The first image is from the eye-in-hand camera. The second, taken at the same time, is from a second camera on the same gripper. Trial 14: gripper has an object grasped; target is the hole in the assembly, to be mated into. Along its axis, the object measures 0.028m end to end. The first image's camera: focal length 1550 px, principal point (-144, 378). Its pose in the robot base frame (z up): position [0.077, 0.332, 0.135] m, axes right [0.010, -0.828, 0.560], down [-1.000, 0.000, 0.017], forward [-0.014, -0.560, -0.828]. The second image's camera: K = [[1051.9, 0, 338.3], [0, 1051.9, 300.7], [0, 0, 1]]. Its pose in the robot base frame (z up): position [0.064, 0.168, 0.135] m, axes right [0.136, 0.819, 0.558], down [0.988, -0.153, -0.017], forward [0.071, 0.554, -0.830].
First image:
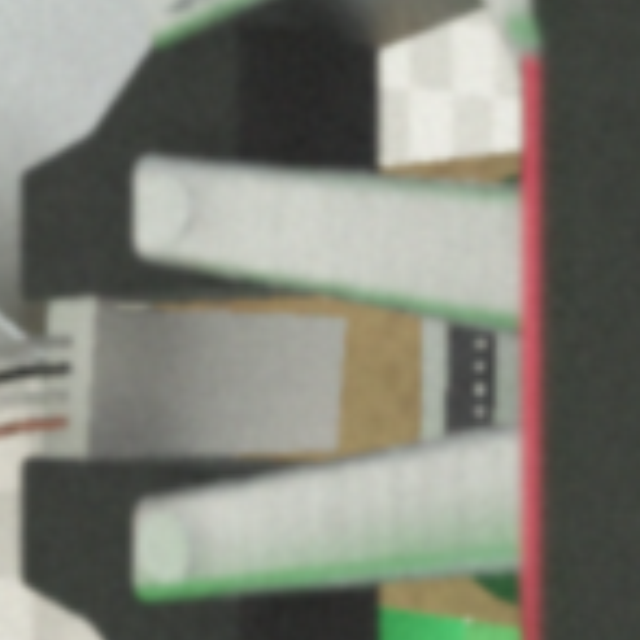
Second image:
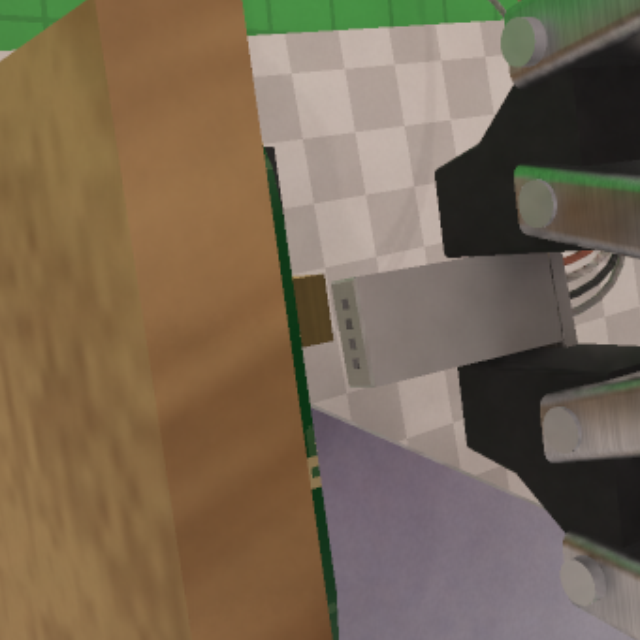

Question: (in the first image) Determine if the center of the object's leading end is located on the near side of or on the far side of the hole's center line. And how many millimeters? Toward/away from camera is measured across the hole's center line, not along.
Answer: 4 mm to the far side
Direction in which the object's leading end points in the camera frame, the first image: [0.83, 0.00, 0.56]
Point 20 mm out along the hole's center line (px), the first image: (319, 377)
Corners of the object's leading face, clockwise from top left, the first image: (304, 314), (348, 317), (338, 449), (295, 443)
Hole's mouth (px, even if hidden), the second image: (239, 367)

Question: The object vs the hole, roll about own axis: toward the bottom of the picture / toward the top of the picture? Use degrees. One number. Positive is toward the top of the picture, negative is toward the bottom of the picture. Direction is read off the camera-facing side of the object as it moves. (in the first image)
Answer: -4.1

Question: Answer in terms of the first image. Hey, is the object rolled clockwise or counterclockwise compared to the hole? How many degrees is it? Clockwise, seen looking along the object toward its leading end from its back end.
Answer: 4.1 deg clockwise
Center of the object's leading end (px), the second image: (350, 334)
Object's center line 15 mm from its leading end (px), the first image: (195, 381)
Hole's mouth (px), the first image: (470, 377)
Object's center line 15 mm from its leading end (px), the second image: (464, 310)
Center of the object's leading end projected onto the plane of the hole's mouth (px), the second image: (218, 361)
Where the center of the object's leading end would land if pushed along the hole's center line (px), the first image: (431, 381)
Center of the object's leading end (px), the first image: (321, 381)

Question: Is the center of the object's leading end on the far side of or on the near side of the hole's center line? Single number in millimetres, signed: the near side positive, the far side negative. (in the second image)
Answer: -4

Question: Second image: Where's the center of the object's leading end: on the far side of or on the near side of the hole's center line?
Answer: Far side
